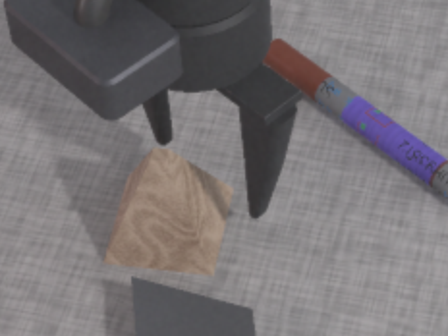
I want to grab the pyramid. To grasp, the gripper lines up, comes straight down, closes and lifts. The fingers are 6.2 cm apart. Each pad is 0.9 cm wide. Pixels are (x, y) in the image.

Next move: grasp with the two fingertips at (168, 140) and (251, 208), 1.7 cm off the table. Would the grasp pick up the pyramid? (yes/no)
no
